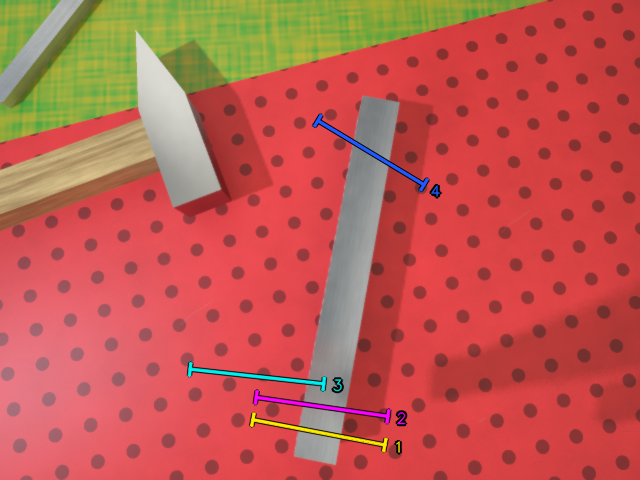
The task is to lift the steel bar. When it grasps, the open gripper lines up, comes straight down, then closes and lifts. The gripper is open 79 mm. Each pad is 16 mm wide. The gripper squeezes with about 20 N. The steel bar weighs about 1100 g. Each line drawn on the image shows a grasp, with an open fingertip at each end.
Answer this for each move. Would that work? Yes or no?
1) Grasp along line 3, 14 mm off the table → No
